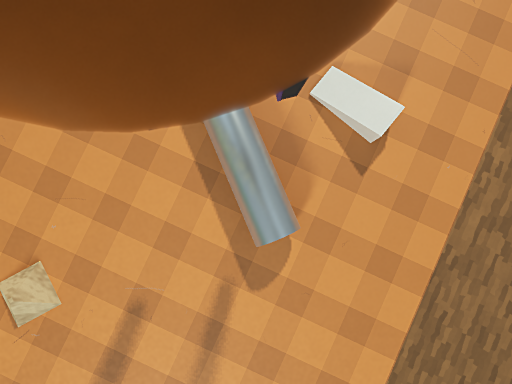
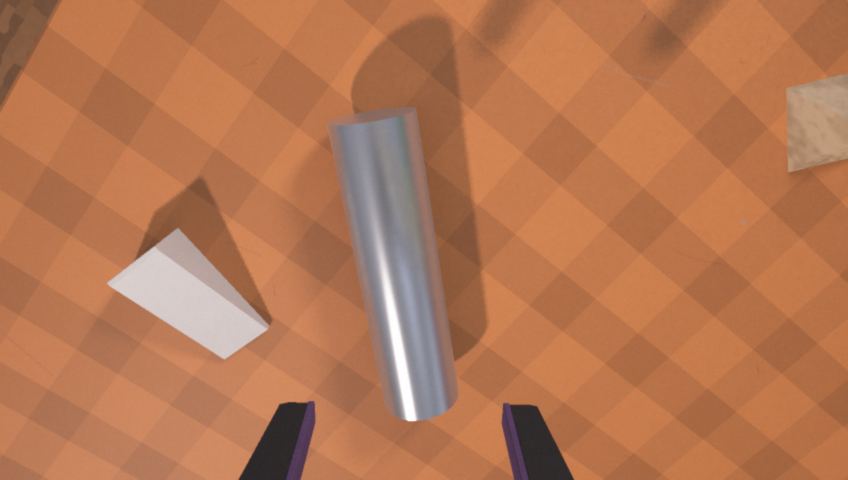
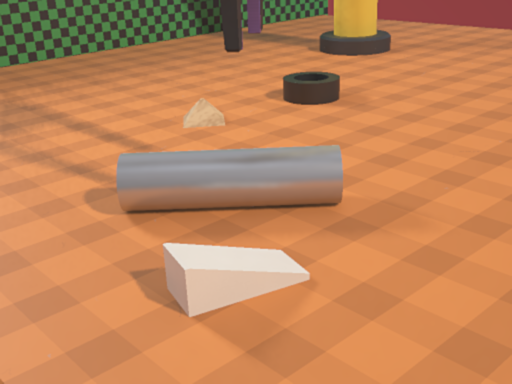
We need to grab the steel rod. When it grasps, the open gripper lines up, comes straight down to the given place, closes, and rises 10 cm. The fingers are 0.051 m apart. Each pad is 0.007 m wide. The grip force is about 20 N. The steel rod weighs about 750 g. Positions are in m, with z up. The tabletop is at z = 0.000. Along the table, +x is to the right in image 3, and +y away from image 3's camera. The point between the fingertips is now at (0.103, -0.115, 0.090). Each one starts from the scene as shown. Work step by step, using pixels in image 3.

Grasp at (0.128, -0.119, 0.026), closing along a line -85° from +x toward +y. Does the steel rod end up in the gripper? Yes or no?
Open fingertips: (291, 145) and (304, 177)
Their height above the table: 0.026 m
Way in: clear.
The fingers overlap it by 0.007 m from their tips.
They meet a corner or a slope.
That's too steep for friction to hold.
Answer: No

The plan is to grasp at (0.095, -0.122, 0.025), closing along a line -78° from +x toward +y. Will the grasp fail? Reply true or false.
Open fingertips: (228, 150) and (245, 180)
Their height above the table: 0.025 m
Way in: clear.
The fingers overlap it by 0.007 m from their tips.
They meet a corner or a slope.
That's too steep for friction to hold.
Answer: true
